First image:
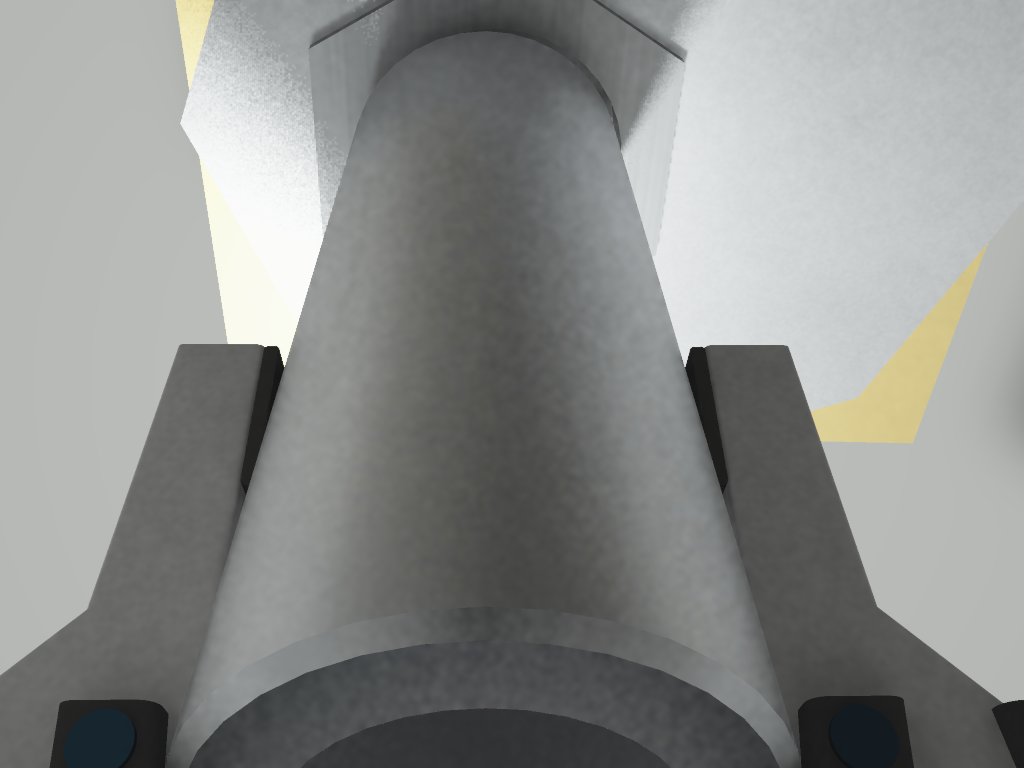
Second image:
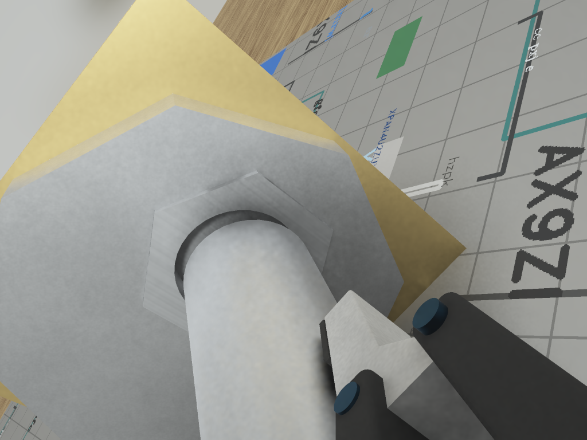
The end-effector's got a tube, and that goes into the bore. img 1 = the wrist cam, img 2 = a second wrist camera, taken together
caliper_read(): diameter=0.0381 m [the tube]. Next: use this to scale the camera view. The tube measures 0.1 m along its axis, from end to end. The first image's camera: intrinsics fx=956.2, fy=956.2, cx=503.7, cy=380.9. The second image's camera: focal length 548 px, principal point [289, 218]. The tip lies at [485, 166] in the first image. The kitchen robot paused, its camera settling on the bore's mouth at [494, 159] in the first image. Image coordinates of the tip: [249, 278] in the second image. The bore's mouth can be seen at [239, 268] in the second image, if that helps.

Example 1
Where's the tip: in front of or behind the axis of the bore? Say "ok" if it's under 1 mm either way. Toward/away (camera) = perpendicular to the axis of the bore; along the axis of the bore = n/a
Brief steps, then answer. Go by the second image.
The second image: tip at [249, 278], bore at [239, 268]
The first image: tip at [485, 166], bore at [494, 159]
Let g be the gap along the axis, d the offset away from the second image's camera, and s the offset to the right in the second image
s ≈ 2.0 mm
In the second image it looks 3.8 mm out along the axis: 0.52 g + 0.86 d - 0.01 s = 3.8
In the first image it looks 1.0 mm out along the axis: 0.39 g - 0.73 d - 0.57 s = 1.0
Solving: g = 6.5 mm, d = 0.5 mm
Answer: ok
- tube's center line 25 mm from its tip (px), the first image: [485, 247]
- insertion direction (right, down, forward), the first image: [-0.01, -0.58, 0.81]
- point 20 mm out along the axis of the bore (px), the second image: [250, 304]
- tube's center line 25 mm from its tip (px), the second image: [265, 329]
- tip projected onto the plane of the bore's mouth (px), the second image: [245, 267]
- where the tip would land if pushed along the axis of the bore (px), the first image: [485, 148]
